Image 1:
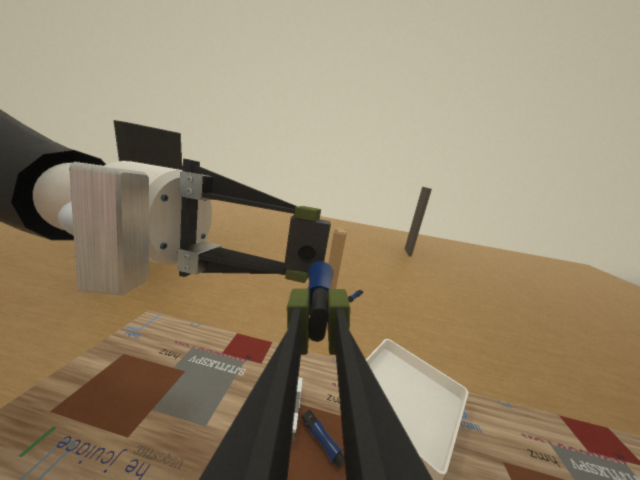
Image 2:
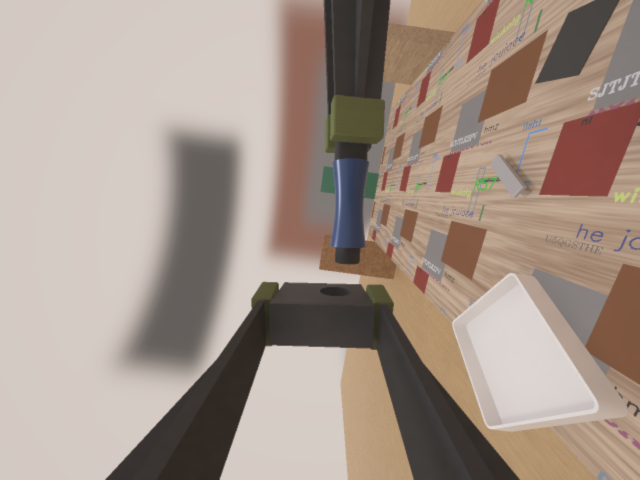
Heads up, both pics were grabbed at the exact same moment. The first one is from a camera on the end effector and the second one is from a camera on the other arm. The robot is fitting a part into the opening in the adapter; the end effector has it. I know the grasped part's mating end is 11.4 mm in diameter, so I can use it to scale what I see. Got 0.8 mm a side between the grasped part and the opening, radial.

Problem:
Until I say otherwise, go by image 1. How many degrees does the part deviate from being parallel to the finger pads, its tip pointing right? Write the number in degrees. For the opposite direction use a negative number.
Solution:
+1
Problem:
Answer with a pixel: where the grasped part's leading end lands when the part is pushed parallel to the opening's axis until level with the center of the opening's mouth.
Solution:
[320, 264]
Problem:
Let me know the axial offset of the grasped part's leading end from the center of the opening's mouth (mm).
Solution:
10.5 mm
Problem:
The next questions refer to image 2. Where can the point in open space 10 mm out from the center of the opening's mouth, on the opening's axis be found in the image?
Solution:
[335, 267]
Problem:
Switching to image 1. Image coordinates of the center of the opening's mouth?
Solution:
[307, 254]
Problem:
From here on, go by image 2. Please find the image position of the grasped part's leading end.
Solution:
[347, 262]
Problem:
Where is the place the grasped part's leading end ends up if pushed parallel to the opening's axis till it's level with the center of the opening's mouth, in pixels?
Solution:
[346, 284]
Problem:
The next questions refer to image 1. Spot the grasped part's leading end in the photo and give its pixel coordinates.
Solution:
[320, 269]
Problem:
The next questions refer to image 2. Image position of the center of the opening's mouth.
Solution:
[335, 291]
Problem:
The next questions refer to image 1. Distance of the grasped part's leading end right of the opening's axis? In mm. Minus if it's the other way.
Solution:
+10.4
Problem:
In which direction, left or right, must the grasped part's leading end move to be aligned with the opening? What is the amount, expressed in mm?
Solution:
left, 10.4 mm
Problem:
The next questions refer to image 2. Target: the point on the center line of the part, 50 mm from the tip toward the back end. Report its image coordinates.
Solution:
[351, 150]
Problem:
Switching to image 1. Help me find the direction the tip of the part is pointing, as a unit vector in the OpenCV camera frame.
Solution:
[0.02, -0.21, 0.98]
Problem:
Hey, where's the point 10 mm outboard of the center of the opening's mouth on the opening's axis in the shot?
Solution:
[306, 258]
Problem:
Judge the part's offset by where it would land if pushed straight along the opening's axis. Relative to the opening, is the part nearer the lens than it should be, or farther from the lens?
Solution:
Farther
